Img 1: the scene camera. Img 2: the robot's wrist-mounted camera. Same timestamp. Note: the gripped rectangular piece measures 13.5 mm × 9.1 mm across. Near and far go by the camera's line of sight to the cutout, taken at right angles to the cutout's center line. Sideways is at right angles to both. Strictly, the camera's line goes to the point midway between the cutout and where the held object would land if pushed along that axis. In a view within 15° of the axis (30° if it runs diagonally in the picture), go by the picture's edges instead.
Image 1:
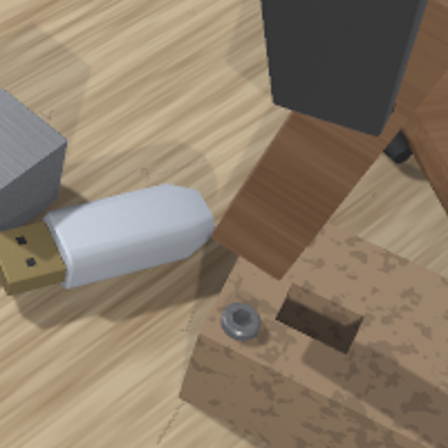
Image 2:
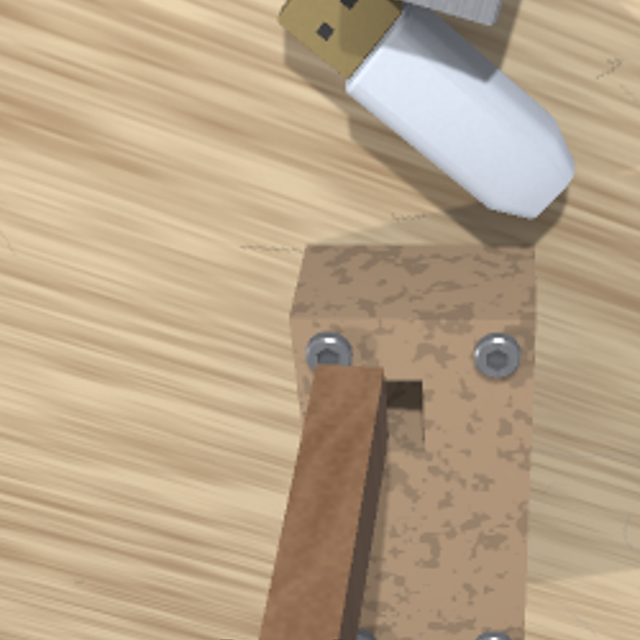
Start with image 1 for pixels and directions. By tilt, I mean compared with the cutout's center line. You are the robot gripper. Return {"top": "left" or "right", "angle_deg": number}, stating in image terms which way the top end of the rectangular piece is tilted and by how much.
{"top": "right", "angle_deg": 10}
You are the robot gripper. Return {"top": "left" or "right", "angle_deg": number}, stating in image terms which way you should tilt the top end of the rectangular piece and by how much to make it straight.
{"top": "left", "angle_deg": 10}
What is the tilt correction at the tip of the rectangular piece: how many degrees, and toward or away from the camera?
4° toward the camera
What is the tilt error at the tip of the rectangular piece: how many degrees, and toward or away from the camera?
4° away from the camera
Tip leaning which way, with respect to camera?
Away from the camera.
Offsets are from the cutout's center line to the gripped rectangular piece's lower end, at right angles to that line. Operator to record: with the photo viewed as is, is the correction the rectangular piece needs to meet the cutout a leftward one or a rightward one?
Rightward
